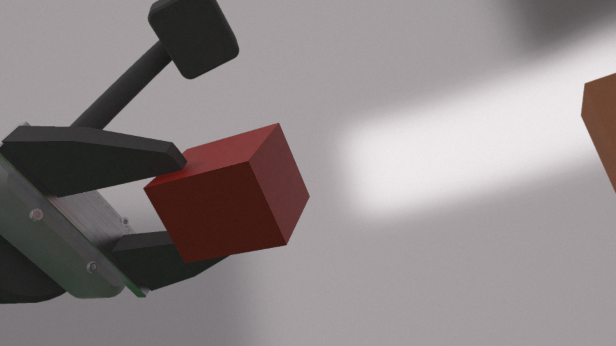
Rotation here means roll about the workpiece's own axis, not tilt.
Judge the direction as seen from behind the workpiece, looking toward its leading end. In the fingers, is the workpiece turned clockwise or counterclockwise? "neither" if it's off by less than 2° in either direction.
Counterclockwise

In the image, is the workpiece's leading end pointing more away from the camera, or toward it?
Toward
